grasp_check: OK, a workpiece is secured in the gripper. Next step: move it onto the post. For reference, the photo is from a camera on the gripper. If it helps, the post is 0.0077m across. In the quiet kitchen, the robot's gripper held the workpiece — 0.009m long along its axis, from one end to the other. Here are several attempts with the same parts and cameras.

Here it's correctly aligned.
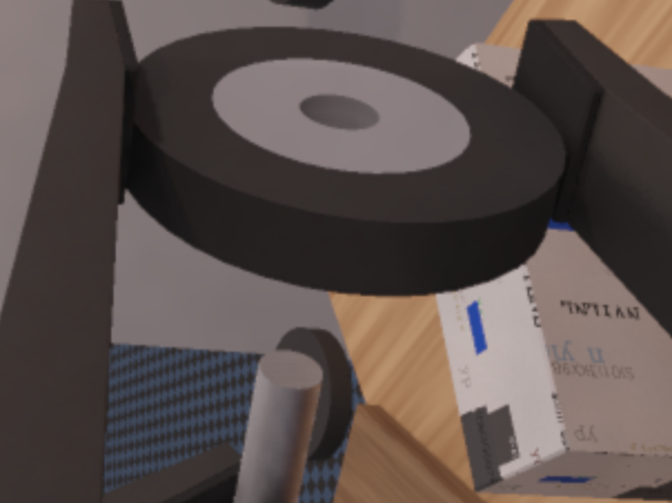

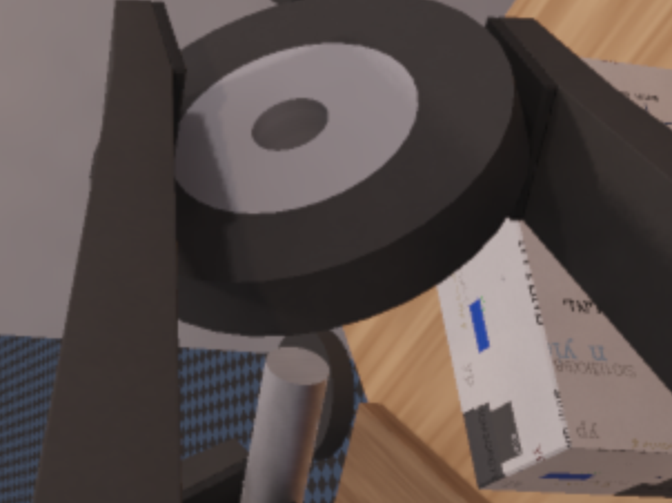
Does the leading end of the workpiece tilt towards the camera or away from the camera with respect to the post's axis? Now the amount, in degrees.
Away, 17°
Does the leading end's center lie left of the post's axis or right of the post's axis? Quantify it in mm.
Left, 2 mm
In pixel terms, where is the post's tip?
(297, 365)
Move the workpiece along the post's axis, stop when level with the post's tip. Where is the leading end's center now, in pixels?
(278, 368)
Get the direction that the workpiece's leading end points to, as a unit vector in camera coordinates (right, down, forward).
[0.40, 0.74, 0.54]

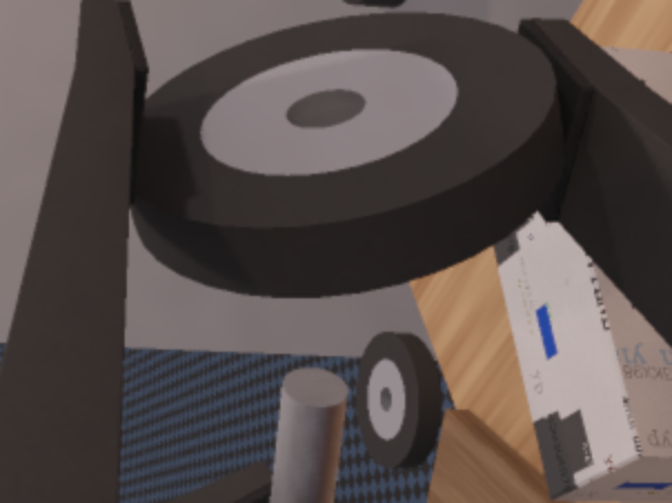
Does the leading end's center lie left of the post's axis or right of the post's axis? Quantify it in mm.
0 mm
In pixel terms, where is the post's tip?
(315, 387)
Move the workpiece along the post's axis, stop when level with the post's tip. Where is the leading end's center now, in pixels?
(317, 378)
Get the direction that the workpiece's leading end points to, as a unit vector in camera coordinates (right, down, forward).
[0.29, 0.86, 0.41]

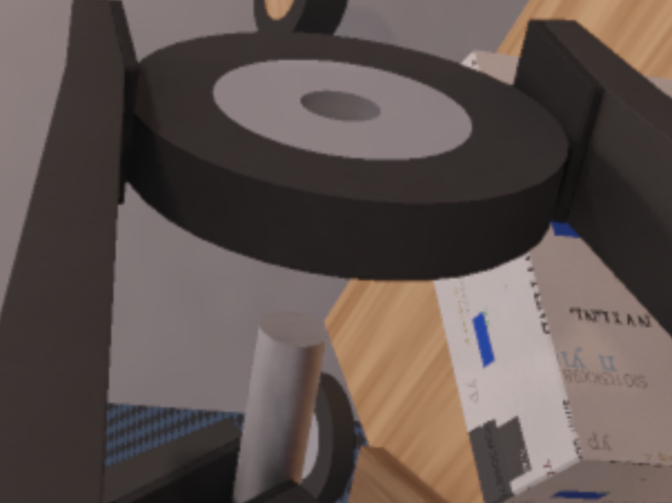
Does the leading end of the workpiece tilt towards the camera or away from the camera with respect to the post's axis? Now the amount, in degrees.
0°
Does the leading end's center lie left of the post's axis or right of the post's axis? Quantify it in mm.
Right, 1 mm
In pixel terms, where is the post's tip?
(293, 328)
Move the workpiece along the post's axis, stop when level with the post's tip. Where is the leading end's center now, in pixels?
(305, 315)
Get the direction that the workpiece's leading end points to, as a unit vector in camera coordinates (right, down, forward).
[-0.05, 0.91, 0.40]

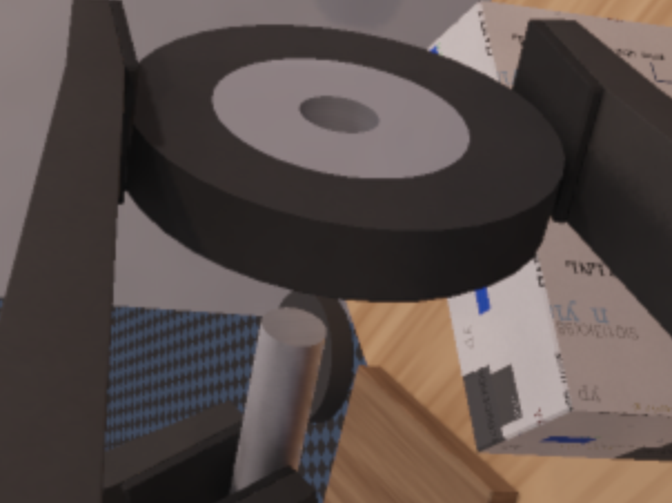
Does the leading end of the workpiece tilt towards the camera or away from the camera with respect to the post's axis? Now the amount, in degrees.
0°
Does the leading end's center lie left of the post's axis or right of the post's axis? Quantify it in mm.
0 mm
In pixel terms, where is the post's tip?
(293, 326)
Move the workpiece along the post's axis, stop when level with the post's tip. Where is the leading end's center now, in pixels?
(296, 326)
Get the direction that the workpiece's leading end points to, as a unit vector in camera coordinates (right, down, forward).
[-0.06, 0.88, 0.48]

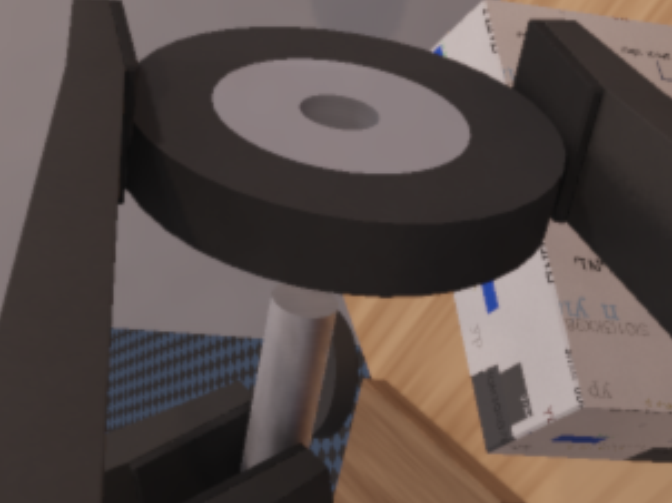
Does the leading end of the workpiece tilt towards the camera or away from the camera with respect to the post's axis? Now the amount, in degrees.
0°
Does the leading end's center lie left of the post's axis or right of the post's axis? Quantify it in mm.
0 mm
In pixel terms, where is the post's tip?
(304, 299)
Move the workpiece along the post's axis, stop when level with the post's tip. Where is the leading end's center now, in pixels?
(304, 297)
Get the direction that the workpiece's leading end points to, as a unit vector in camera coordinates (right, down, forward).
[-0.05, 0.89, 0.46]

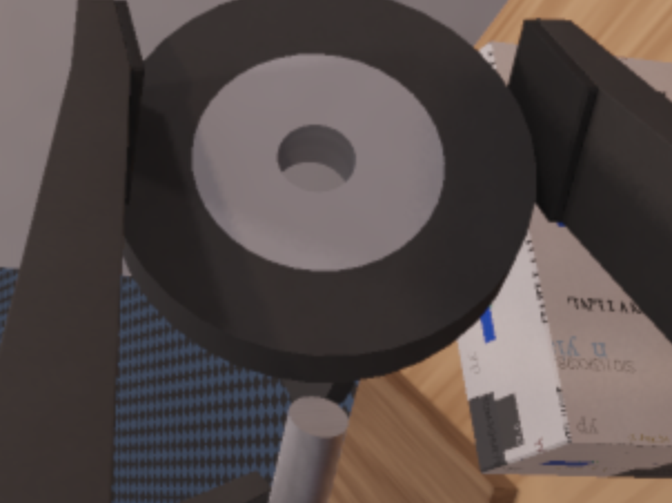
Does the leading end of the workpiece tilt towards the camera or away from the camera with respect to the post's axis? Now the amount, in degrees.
Away, 30°
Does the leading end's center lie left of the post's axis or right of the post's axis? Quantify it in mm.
Left, 7 mm
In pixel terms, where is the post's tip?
(318, 416)
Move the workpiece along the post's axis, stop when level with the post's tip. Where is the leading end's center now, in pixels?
(264, 413)
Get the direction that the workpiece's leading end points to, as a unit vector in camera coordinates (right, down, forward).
[0.13, 0.50, 0.86]

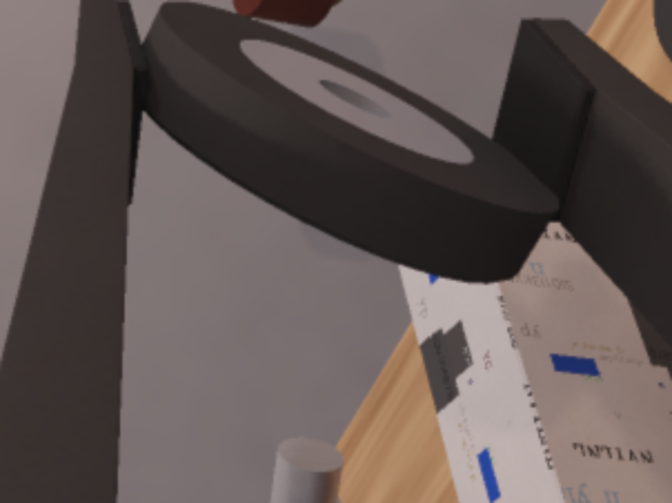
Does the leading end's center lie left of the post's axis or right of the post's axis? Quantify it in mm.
Left, 4 mm
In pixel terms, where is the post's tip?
(310, 454)
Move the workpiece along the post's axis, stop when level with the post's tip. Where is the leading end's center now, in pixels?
(277, 451)
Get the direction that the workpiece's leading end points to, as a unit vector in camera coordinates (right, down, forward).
[-0.40, 0.87, 0.30]
